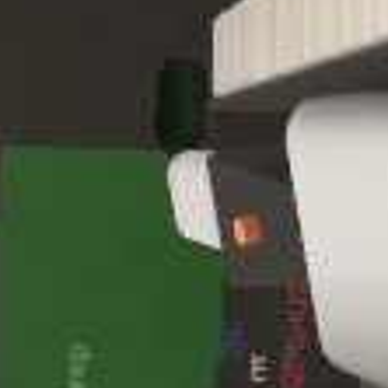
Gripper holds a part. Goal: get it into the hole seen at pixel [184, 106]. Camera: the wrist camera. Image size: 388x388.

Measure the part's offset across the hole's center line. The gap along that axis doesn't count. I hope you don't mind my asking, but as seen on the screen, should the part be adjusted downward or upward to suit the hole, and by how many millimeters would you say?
Upward, 8.7 mm
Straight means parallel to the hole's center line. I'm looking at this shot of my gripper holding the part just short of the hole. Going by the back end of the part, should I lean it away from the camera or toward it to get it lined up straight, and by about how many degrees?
Away from the camera, 3°
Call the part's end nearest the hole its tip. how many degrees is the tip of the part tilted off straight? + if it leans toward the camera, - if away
-3°
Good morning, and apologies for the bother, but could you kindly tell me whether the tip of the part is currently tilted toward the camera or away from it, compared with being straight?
Away
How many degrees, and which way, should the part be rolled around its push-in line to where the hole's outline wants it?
14° clockwise.
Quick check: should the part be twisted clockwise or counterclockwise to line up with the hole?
clockwise
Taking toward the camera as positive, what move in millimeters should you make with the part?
-2.7 mm
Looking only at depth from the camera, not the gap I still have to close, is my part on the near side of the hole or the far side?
It's on the near side.
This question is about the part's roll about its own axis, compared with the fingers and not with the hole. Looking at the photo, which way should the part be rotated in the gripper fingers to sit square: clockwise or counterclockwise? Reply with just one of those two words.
clockwise
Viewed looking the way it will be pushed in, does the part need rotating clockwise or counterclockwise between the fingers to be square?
clockwise
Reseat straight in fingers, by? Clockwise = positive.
+13°
